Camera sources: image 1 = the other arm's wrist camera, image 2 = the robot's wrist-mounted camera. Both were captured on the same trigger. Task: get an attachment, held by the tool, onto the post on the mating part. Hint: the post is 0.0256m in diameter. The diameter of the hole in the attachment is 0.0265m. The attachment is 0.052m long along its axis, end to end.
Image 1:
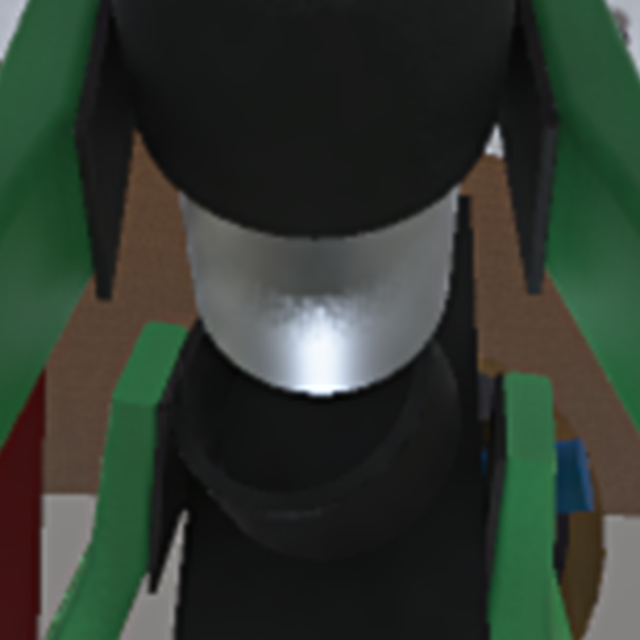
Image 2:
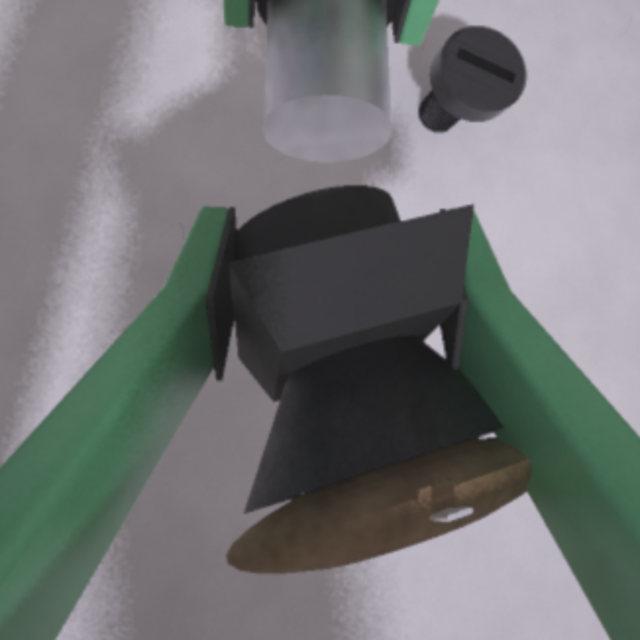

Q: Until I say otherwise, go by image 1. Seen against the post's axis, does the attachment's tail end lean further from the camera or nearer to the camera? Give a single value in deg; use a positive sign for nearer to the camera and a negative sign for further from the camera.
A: 1
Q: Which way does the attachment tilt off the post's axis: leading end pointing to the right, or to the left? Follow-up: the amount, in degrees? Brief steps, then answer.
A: Leading end at (297, 373)
50 mm back along its center line: (410, 540)
If it were straight, that would be at (306, 540)
The difference has a component of 103.3 px to the right
At about 7.37 px/mm, that's 103.3 / 7.37 = 14.0 mm
Its tail end leans asin(14.0 / 50) = 16° that way, so its leading end points to the left
So: 16° left
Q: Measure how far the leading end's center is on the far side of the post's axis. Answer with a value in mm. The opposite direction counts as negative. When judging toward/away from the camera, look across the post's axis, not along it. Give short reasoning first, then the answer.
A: Image 1: leading end at (297, 373), post at (320, 271)
Image 2: leading end at (312, 225), post at (327, 131)
Let g be the gap along the axis, d the offset away from image 1's camera, and s the offset to the right in image 1
s ≈ -2.8 mm
In image 1 it looks 10.9 mm out along the axis: 0.5 g - 0.87 d - 0.02 s = 10.9
In image 2 it looks 17.0 mm out along the axis: 0.86 g + 0.5 d + 0.09 s = 17.0
Solving: g = 20.5 mm, d = -0.7 mm
So: -0.7
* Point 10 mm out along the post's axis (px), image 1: (321, 319)
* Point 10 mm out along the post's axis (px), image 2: (327, 176)
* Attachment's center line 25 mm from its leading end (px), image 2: (353, 359)
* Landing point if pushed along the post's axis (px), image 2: (313, 128)
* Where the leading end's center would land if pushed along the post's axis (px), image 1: (292, 279)
